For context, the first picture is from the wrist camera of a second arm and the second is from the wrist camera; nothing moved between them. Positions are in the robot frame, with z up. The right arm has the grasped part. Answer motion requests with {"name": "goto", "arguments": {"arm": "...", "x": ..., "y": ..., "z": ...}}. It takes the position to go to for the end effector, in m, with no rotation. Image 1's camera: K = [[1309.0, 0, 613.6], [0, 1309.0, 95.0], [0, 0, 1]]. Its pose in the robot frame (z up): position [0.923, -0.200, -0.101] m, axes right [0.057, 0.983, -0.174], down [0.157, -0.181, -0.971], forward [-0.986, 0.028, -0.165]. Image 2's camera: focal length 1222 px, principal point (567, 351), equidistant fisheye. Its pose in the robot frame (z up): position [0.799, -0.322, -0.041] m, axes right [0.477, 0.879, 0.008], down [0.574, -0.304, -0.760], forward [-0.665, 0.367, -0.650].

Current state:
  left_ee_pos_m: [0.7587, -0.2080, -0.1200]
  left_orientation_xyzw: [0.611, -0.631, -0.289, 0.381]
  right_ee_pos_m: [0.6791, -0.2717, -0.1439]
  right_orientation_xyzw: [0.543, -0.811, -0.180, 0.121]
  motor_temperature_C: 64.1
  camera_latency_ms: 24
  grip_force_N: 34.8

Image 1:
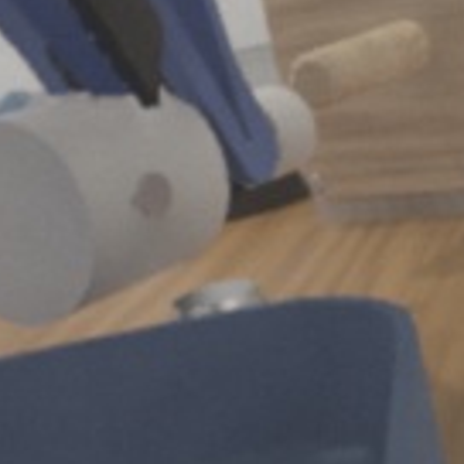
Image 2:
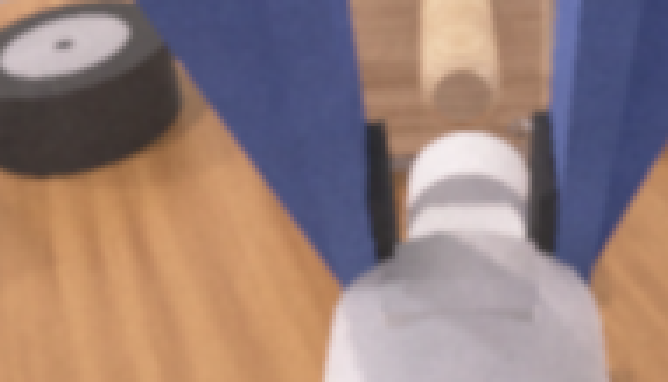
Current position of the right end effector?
[0.6791, -0.2717, -0.1439]

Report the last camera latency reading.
24 ms
